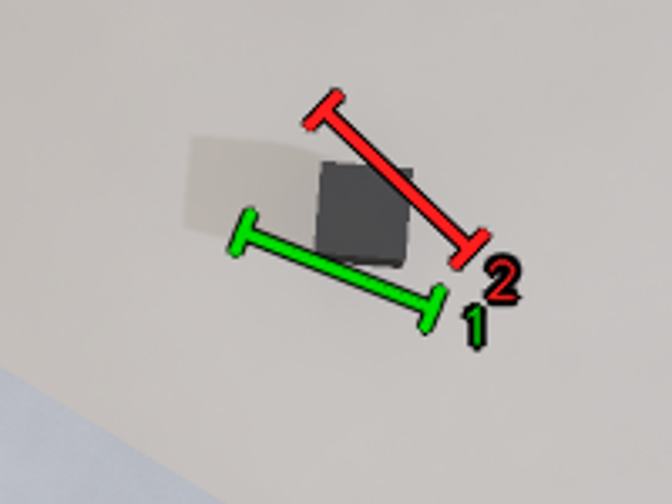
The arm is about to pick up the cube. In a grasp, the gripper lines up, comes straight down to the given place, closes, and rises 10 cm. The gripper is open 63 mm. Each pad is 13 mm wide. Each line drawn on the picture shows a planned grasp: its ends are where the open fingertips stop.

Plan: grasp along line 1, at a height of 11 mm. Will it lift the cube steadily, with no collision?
No
